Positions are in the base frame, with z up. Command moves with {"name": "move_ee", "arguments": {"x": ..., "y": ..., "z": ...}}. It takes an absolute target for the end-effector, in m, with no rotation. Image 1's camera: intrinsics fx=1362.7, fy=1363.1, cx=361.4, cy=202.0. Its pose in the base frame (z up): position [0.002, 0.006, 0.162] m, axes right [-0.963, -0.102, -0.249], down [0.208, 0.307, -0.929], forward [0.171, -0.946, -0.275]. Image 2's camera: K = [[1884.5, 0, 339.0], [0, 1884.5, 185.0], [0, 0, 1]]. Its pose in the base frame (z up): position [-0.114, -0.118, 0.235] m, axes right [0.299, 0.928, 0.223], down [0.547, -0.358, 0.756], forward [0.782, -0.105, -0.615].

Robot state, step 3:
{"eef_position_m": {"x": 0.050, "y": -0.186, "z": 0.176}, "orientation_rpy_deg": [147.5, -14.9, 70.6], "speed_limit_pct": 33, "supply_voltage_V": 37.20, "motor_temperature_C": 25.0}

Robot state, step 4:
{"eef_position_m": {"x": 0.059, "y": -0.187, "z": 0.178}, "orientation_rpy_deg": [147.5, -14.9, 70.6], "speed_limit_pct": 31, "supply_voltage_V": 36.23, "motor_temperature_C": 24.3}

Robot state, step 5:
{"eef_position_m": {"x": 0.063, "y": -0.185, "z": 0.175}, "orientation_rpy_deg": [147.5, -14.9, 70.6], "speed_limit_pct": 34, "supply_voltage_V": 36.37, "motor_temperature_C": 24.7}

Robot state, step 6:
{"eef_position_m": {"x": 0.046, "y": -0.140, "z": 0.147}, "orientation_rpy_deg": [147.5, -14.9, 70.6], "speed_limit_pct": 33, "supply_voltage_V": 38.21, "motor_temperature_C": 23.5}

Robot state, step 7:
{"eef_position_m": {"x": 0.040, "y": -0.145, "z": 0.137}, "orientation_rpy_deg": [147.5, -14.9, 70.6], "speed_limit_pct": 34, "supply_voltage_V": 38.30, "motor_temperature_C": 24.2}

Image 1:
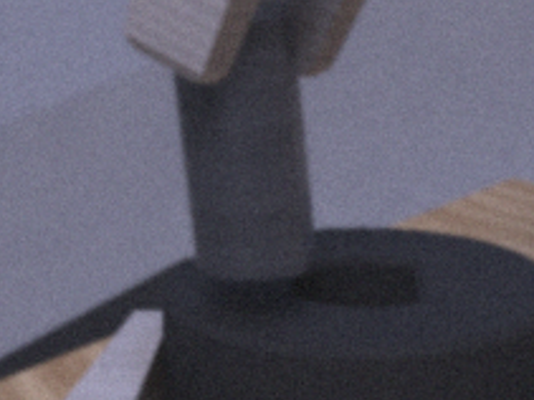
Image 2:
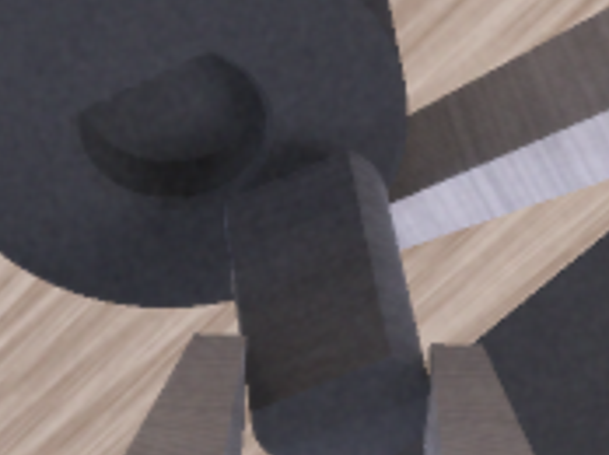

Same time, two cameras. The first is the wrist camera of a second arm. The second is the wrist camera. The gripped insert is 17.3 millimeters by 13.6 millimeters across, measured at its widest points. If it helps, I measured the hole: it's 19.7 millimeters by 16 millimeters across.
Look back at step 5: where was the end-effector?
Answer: {"x": 0.063, "y": -0.185, "z": 0.175}
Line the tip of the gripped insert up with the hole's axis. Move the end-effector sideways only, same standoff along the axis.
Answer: {"name": "move_ee", "arguments": {"x": 0.030, "y": -0.155, "z": 0.134}}
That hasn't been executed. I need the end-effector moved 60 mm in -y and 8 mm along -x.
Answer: {"name": "move_ee", "arguments": {"x": 0.032, "y": -0.205, "z": 0.137}}
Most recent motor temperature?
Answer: 24.2 C
